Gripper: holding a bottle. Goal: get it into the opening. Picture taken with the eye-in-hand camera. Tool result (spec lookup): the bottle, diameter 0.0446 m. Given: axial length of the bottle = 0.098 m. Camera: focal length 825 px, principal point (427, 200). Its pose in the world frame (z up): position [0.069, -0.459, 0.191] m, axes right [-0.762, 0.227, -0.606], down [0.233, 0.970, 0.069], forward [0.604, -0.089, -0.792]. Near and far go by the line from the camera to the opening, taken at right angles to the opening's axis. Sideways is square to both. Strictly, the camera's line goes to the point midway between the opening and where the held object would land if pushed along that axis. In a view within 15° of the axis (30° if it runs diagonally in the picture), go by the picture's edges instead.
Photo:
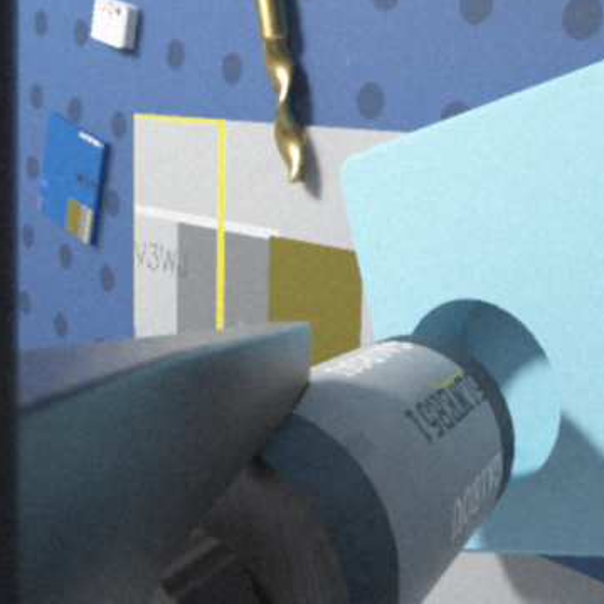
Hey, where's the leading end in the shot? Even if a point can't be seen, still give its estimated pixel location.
(420, 432)
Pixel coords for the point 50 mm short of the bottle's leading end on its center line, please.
(316, 511)
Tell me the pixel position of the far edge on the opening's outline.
(412, 422)
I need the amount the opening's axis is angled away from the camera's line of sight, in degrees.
38°
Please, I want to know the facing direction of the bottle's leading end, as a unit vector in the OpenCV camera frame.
[0.34, 0.00, 0.94]
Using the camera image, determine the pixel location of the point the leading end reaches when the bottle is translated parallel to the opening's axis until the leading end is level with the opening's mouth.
(478, 404)
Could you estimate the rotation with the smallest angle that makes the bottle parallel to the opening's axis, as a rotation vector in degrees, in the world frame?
[0, 18, 0]
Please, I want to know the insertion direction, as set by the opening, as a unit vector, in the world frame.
[0.00, 0.00, -1.00]
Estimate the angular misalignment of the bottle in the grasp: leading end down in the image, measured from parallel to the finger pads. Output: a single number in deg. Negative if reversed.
0
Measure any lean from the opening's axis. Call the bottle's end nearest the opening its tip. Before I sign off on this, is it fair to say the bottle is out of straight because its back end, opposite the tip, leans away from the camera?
No
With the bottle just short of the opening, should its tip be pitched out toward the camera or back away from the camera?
Out toward the camera
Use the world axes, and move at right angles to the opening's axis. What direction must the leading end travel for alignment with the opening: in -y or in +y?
-y
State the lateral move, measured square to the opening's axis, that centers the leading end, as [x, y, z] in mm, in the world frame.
[0.0, -3.0, 0.0]
